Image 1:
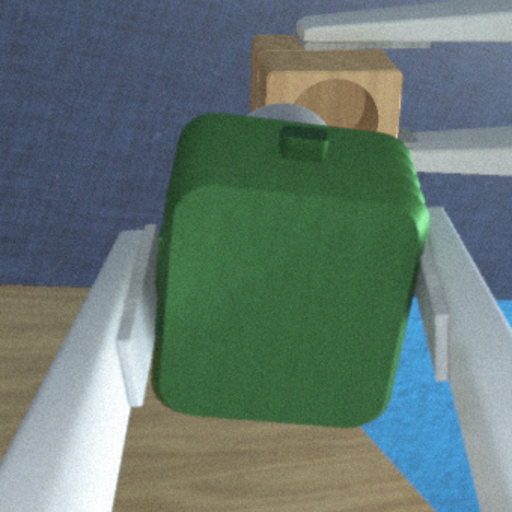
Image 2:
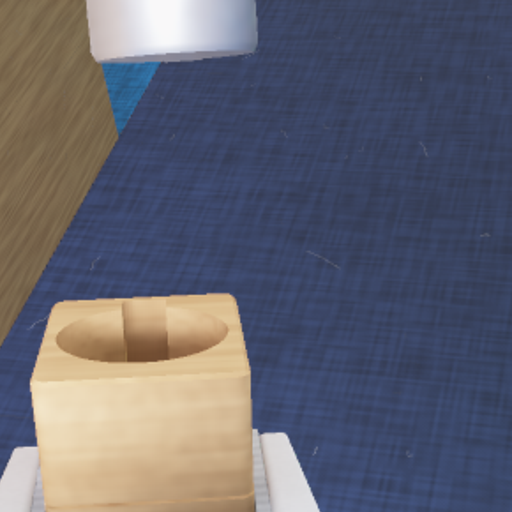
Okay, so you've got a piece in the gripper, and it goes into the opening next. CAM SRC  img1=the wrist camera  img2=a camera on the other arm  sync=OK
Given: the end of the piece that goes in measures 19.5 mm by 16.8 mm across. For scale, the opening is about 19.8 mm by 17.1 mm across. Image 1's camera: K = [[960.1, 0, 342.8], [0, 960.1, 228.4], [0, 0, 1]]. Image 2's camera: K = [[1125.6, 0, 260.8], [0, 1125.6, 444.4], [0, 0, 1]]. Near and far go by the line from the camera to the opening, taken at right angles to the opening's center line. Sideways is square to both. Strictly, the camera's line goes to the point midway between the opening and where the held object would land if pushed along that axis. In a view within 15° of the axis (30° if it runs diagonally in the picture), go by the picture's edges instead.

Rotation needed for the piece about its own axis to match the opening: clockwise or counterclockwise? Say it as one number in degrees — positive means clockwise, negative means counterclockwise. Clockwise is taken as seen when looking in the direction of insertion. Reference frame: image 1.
-5
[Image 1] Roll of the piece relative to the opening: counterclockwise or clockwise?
Clockwise
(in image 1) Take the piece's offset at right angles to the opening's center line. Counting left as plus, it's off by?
10 mm
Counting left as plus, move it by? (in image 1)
-10 mm
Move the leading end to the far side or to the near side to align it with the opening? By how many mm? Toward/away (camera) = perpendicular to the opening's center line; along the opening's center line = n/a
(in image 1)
10 mm to the far side
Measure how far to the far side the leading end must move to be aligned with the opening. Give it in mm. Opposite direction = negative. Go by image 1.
10
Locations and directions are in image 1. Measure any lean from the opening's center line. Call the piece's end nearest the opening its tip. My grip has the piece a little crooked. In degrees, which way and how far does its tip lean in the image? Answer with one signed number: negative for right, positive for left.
-8°
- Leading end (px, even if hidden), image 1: (282, 151)
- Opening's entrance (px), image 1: (333, 123)
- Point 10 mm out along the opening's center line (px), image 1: (344, 143)
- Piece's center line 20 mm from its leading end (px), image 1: (283, 209)
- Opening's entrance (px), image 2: (142, 333)
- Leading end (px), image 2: (175, 56)
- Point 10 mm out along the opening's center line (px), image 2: (135, 233)
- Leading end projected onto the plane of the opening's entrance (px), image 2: (188, 292)
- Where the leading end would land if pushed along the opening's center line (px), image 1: (262, 98)
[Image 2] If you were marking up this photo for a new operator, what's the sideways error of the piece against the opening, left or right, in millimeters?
Right, 5 mm
